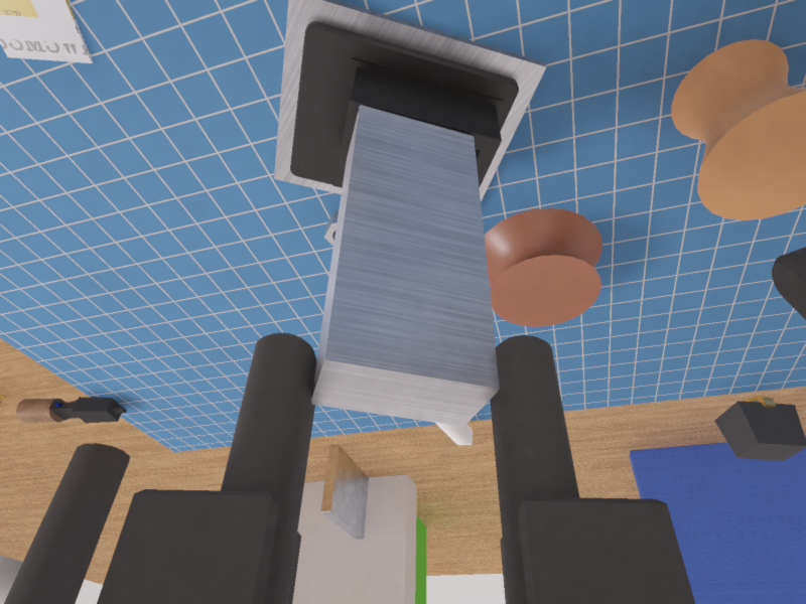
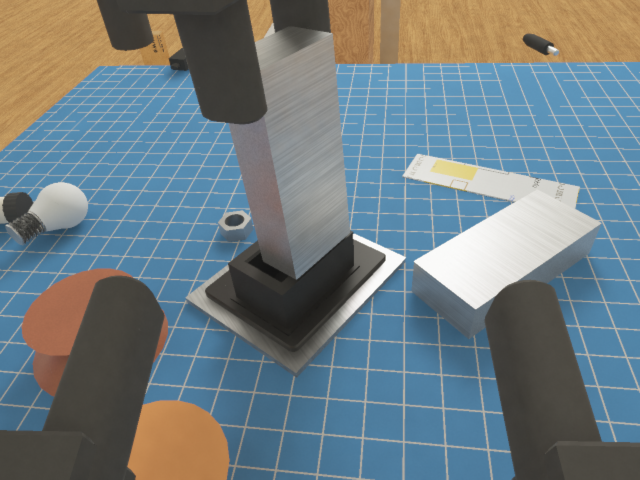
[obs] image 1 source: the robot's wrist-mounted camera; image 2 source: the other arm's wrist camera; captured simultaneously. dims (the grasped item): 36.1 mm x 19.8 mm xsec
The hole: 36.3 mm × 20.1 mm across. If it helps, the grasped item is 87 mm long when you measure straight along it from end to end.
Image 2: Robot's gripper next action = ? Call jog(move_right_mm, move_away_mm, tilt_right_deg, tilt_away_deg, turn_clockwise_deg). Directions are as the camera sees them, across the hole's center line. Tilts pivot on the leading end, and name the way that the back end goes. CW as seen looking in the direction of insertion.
jog(-6.8, 2.0, 3, -1, -2)
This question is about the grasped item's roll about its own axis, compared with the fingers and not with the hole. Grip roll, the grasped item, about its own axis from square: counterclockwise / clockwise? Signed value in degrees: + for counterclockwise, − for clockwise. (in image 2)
-17
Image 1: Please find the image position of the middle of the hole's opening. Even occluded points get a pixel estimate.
x=413, y=164
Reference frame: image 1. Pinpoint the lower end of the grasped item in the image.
x=408, y=147
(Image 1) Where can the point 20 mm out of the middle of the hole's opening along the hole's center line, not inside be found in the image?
x=412, y=203
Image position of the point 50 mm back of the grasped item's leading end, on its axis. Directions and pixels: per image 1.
x=405, y=265
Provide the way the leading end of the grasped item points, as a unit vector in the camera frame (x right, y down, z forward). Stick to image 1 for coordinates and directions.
[0.02, -0.79, 0.61]
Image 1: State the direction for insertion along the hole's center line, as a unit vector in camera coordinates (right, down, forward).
[0.03, -0.76, 0.64]
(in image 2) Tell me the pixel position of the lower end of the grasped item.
x=307, y=246
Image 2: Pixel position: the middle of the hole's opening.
x=292, y=247
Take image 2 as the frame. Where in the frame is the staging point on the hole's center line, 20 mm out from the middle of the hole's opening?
x=287, y=211
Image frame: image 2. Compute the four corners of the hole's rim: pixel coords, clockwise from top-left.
x=247, y=261, x=301, y=218, x=334, y=233, x=281, y=280
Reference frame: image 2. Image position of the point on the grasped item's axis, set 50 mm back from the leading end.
x=290, y=147
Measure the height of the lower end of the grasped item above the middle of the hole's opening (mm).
1.0 mm
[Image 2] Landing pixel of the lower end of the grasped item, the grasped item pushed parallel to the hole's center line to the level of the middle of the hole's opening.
x=307, y=248
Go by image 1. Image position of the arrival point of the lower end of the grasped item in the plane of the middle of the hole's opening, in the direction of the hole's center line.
x=408, y=145
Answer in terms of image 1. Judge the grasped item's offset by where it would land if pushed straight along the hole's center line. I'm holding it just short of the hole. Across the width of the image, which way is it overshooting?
To the left.
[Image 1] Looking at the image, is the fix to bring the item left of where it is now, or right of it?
The fix is to bring it right.
